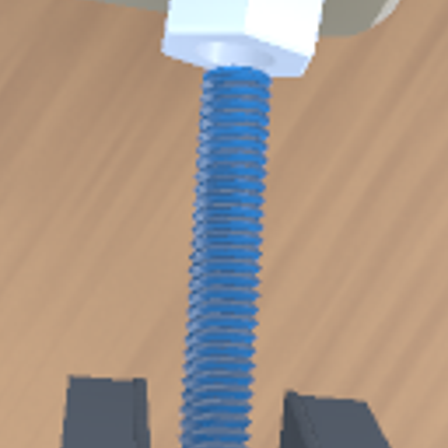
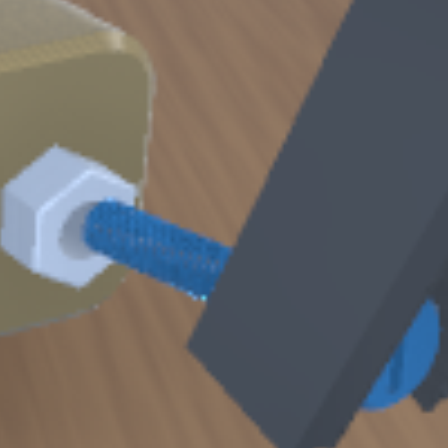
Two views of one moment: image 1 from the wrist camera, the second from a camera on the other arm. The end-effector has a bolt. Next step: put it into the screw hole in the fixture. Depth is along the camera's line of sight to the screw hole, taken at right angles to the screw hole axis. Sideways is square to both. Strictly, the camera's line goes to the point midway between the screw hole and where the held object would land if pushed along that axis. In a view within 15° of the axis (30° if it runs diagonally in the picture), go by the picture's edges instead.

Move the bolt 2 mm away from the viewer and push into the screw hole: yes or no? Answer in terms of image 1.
No. Swing the bolt's tail end 6 degrees to the left and 5 degrees away from the viewer, pivoting on its tip. Then make that move, and guide it straight in.
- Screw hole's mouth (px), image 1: [234, 55]
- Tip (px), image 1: [237, 76]
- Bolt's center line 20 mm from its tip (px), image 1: [222, 309]
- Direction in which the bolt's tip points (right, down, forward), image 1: [0.09, -0.97, 0.23]
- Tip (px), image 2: [102, 224]
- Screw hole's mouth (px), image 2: [86, 231]
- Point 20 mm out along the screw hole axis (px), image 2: [198, 309]
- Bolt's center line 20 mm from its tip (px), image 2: [236, 283]
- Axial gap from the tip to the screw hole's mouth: 2 mm
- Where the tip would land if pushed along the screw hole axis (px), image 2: [91, 216]
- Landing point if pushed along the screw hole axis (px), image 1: [241, 51]
